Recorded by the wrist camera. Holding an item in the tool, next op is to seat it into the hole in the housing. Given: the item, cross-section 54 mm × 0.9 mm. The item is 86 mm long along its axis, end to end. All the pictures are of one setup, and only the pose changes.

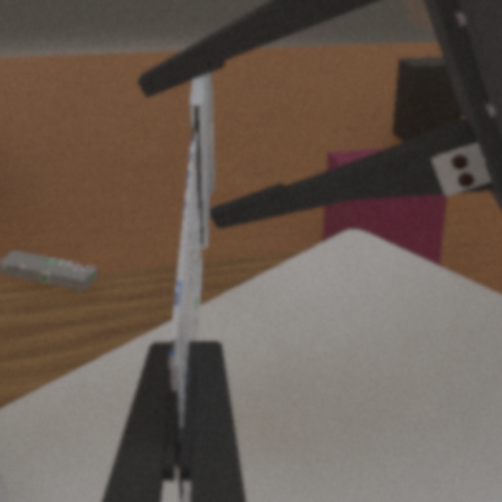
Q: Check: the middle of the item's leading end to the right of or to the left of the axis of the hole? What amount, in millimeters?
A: 0.0 mm
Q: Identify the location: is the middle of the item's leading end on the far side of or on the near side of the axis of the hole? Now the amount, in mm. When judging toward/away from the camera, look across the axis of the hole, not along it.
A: 0.0 mm
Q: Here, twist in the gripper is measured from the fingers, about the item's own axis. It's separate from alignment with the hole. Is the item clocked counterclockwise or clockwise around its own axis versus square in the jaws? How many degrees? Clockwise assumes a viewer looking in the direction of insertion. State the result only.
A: 0°
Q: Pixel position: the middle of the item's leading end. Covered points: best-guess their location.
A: [197, 199]

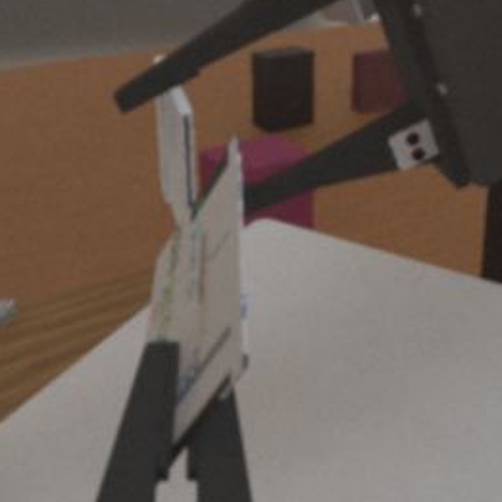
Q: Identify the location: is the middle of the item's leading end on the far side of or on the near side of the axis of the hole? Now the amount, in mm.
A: Near side, 4.2 mm
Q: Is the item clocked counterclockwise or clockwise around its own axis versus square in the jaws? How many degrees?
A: Clockwise, 30°
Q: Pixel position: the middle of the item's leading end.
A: [196, 199]

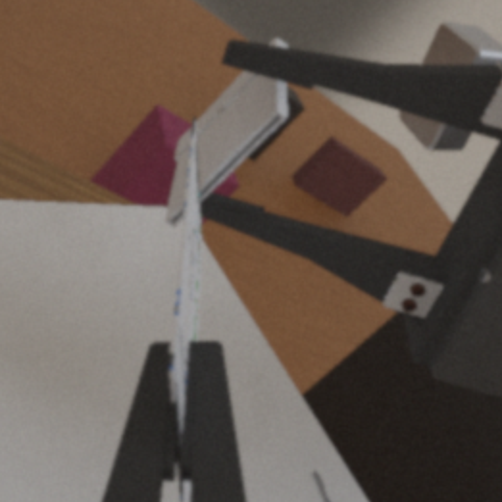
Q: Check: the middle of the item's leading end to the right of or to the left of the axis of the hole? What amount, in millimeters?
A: Left, 6.9 mm
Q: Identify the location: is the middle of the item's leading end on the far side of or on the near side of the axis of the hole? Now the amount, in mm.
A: Far side, 6.9 mm
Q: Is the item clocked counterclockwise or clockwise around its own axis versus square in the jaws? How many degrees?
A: 0°
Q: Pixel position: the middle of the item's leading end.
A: [198, 189]

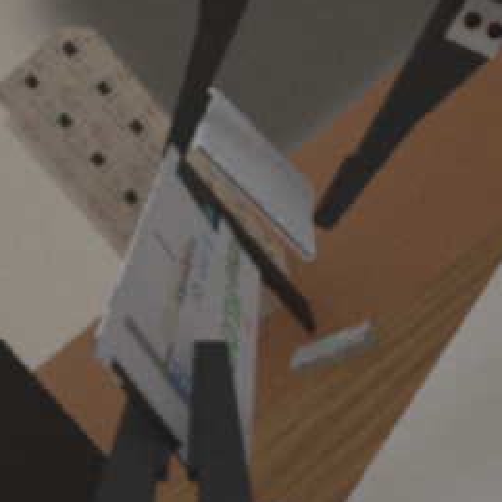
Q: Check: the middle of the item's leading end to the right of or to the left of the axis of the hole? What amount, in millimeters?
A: Left, 12.5 mm
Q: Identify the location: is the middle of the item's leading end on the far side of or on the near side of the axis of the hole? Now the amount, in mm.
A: Near side, 1.7 mm
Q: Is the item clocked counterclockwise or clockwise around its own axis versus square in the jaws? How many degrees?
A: Counterclockwise, 30°
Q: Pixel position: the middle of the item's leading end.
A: [215, 210]

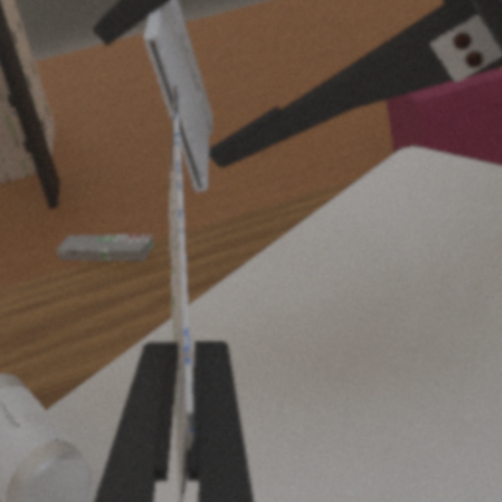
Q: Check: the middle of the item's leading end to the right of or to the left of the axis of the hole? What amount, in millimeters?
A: Left, 0.5 mm
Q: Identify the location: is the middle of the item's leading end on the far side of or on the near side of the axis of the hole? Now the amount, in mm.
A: Far side, 6.0 mm
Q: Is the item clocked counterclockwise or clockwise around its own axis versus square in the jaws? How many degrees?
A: Clockwise, 6°
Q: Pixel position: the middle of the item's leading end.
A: [172, 149]

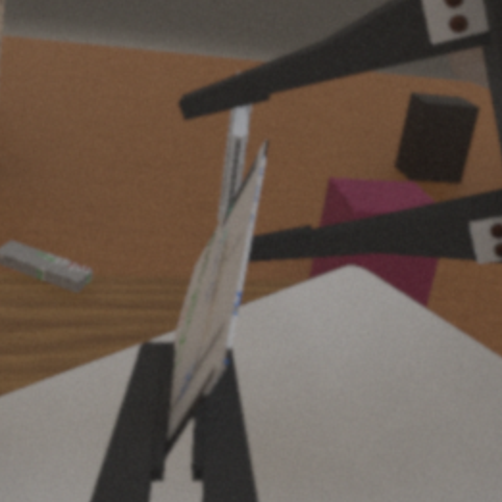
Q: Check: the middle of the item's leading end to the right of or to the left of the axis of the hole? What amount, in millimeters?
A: Right, 0.2 mm
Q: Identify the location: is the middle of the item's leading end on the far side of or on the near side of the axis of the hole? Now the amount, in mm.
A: Near side, 3.6 mm
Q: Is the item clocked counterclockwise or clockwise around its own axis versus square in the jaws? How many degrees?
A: Clockwise, 26°
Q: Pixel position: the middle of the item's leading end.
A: [230, 206]

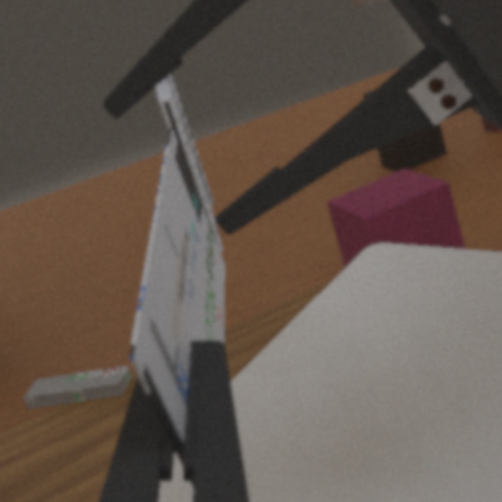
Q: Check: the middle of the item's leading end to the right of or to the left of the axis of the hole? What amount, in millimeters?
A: Right, 0.3 mm
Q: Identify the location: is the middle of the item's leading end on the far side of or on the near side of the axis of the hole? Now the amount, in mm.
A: Far side, 5.0 mm
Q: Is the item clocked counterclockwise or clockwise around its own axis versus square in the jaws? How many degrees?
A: Counterclockwise, 16°
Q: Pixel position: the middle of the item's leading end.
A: [198, 199]

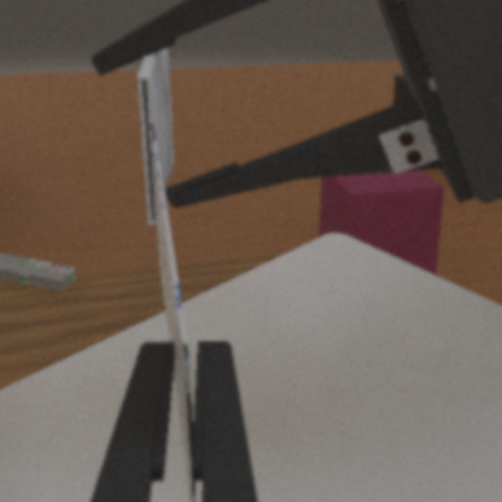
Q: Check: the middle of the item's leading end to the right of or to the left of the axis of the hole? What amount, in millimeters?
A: Right, 5.4 mm
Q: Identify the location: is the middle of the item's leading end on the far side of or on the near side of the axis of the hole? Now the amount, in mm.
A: Far side, 3.7 mm
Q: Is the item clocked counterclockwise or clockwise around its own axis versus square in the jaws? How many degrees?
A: 0°
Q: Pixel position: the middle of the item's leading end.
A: [156, 197]
